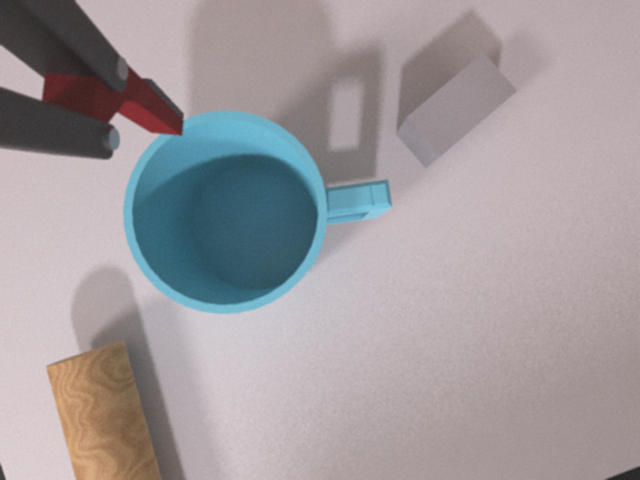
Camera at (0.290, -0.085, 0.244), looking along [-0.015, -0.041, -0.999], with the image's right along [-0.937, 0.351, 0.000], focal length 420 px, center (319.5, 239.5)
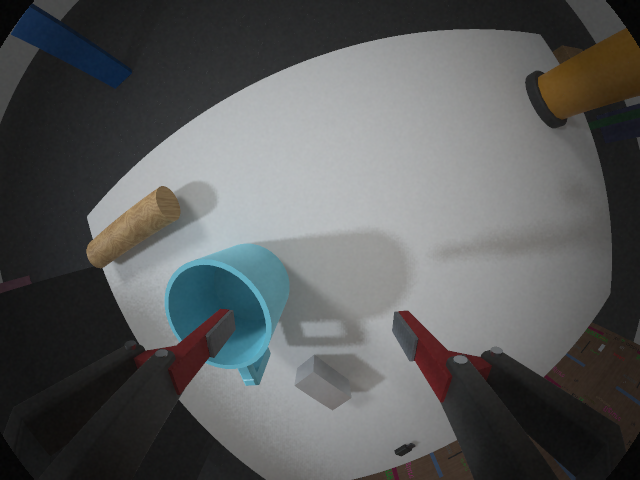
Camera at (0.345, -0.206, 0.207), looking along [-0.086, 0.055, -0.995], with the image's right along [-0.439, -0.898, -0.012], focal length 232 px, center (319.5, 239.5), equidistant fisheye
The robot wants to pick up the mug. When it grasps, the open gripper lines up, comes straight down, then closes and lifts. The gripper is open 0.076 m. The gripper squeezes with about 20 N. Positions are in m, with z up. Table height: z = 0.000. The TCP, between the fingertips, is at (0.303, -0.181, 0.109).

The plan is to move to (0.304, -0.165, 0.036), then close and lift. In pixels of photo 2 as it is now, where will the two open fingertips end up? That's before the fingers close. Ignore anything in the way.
(250, 287) and (347, 288)

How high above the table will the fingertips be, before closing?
0.036 m

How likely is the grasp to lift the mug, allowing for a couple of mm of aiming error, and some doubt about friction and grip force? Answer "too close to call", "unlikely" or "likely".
likely

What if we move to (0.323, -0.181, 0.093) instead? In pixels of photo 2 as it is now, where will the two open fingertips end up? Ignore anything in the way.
(227, 275) and (370, 276)

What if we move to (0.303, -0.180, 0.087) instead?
(247, 304) and (381, 305)

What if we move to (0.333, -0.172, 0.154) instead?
(129, 301) and (372, 320)

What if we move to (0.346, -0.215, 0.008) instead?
(287, 211) and (374, 212)
